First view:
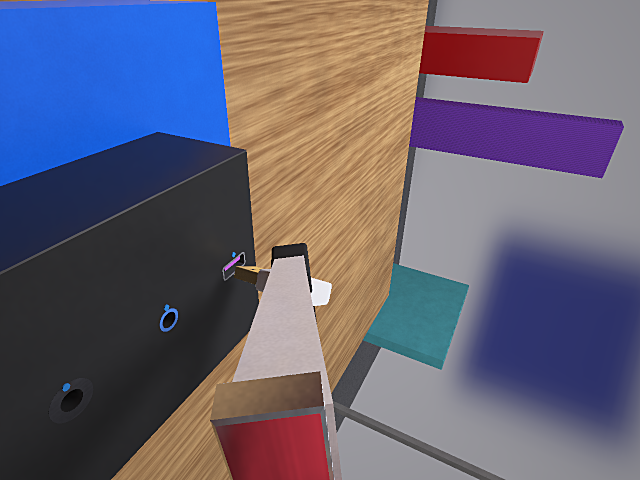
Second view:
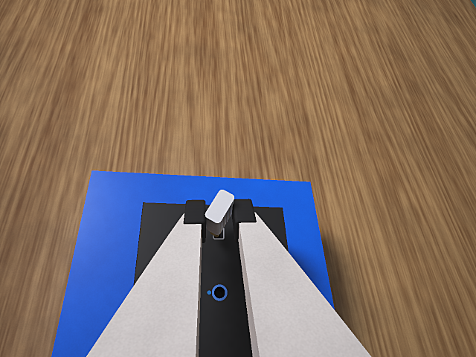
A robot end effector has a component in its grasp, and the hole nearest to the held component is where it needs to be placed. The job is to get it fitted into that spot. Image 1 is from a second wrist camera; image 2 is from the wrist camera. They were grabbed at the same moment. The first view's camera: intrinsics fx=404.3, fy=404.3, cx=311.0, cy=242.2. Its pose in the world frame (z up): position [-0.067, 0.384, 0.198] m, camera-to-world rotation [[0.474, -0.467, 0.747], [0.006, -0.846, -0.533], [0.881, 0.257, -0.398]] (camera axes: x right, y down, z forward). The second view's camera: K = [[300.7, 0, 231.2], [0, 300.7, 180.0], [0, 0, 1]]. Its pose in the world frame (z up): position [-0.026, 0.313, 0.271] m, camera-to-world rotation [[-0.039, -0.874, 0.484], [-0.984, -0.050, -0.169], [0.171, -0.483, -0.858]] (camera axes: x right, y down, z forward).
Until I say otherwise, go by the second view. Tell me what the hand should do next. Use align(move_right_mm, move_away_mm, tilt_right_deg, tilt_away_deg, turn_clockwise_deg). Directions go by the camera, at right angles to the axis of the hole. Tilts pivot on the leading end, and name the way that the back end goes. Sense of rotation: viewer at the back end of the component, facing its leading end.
align(-0.2, 1.7, 5, 8, -31)

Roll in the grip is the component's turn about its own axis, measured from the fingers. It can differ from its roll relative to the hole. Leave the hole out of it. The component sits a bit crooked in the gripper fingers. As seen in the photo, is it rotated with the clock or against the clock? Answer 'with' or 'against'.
with

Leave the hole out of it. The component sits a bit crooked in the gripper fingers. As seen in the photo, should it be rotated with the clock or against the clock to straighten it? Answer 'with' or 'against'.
against
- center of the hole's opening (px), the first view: (234, 265)
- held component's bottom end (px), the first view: (245, 271)
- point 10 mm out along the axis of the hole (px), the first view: (255, 273)
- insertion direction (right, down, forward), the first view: [-0.88, -0.26, 0.40]
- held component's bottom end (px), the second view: (219, 226)
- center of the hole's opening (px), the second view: (218, 227)
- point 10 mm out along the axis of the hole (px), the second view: (220, 221)
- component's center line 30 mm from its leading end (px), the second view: (219, 209)
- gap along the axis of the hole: 6.4 mm
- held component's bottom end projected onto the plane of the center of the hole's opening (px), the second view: (217, 230)
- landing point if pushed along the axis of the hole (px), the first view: (231, 267)

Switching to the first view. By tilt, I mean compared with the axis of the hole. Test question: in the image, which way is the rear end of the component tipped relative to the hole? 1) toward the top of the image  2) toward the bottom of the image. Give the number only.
1

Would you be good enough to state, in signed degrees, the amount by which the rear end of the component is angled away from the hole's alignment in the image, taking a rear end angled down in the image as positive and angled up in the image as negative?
-2°
